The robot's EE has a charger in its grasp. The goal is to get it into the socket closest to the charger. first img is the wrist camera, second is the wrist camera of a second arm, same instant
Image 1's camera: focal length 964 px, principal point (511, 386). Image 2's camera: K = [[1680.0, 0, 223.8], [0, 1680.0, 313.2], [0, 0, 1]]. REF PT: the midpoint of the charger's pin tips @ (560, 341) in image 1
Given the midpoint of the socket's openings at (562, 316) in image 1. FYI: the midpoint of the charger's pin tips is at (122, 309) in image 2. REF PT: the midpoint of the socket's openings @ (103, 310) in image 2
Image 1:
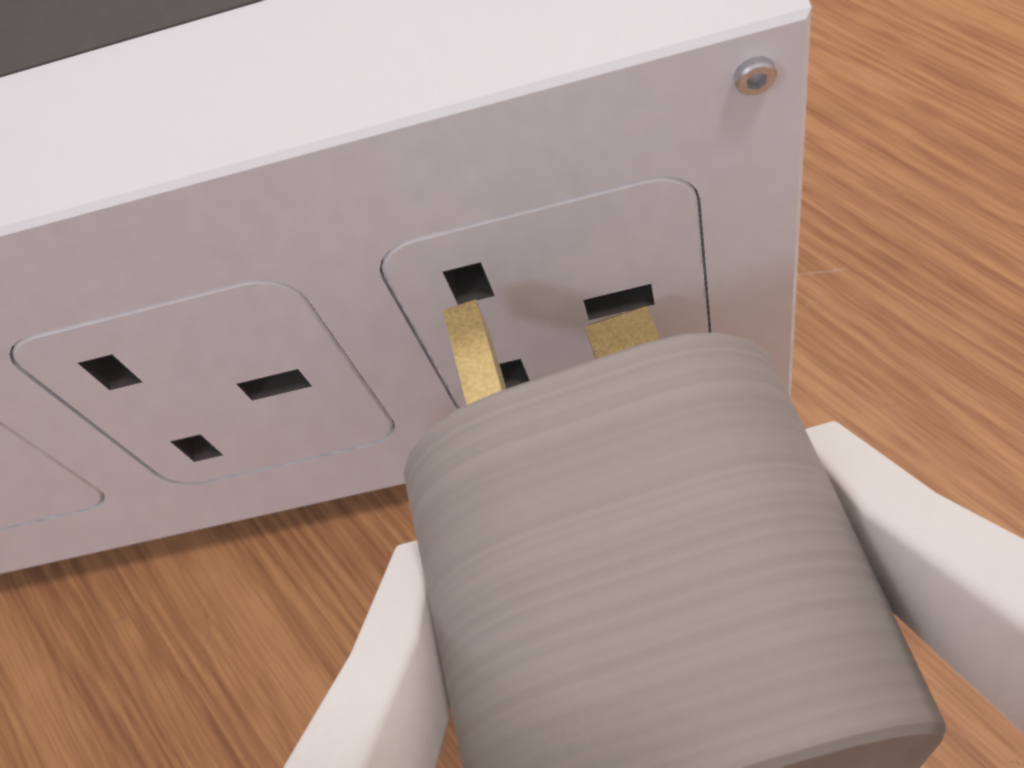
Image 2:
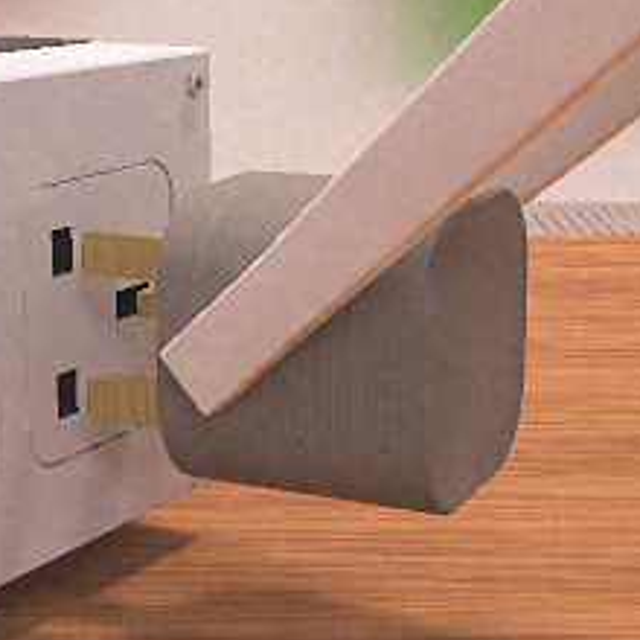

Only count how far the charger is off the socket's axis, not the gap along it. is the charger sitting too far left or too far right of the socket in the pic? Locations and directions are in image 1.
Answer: too far left

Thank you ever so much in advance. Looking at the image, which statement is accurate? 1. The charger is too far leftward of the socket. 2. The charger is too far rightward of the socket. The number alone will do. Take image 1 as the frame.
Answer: 1

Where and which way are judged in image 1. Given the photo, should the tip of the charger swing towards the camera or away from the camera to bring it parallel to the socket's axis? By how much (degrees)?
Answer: 0.9° towards

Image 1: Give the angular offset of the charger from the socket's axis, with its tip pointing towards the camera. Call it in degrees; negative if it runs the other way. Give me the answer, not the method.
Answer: -0.9

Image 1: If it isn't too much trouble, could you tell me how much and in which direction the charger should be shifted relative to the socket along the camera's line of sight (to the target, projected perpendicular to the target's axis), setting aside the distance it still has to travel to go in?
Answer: 1 mm away from the camera

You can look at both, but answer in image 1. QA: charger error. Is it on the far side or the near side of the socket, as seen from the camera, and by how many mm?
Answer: Near side, 1 mm
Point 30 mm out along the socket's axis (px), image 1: (604, 531)
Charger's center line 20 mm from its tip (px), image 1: (605, 478)
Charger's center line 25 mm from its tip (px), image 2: (270, 325)
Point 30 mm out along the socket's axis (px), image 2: (268, 336)
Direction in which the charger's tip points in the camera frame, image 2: [-0.89, -0.09, 0.45]
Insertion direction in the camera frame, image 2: [-0.83, -0.12, 0.54]
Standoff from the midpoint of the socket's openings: 4 mm
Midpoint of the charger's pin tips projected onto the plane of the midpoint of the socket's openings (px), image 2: (100, 306)
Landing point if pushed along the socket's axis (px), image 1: (554, 313)

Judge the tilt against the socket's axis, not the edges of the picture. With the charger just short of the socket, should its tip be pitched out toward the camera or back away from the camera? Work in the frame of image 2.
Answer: Back away from the camera
